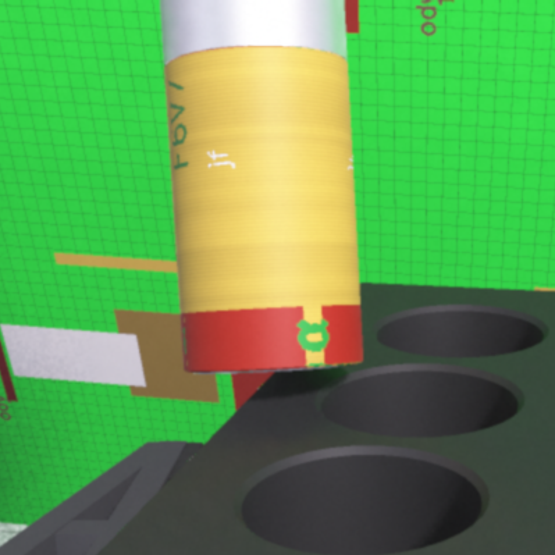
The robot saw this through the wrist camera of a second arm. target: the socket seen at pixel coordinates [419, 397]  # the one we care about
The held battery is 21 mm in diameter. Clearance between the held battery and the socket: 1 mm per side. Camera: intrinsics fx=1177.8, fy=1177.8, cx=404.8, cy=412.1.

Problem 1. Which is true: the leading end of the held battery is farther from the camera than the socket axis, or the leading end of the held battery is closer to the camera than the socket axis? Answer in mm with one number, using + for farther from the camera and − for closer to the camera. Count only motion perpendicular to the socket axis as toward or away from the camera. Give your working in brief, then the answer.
Tip at (274, 368), socket at (419, 397)
Gap along the axis ≈ 3.0 mm
Pushed straight in, it lands at (275, 392)
Its miss has a component of 9.6 px farther from the camera
Scale that way ≈ 2.96 px/mm
Offset = 9.6 / 2.96 = 3.2 mm
So: +3.2
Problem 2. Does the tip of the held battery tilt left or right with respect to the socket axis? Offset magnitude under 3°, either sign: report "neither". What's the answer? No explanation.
neither
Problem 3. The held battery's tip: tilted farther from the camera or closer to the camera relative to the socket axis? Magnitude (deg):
closer, 17°
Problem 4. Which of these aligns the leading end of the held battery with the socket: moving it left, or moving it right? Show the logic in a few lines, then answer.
Tip at (274, 368), socket at (419, 397)
Gap along the axis ≈ 3.0 mm
Pushed straight in, it lands at (275, 392)
Its miss has a component of 143.5 px left
Scale that way ≈ 8.52 px/mm
Offset = 143.5 / 8.52 = 16.8 mm
So: right
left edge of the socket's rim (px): (320, 400)
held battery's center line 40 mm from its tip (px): (253, 21)
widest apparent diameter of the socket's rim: 197 px
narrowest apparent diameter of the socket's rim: 69 px
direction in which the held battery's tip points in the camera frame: [0.05, 1.00, 0.08]
